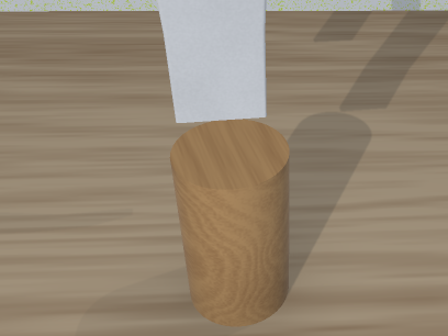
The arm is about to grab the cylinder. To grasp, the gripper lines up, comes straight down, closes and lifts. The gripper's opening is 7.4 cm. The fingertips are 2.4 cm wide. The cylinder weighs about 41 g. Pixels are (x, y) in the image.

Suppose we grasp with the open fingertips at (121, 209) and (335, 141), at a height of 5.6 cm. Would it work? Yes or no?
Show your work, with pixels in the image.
Way in: clear.
The fingers overlap it by 0.7 cm from their tips.
Width at the pads: 3.6 cm
Once gripped, the pads press on it head-on.
Weight: about 41 g
Center of mass: (235, 224), 0.2 cm horizontally from the middle of where it's gripped
The pads can hold that.
Answer: Yes
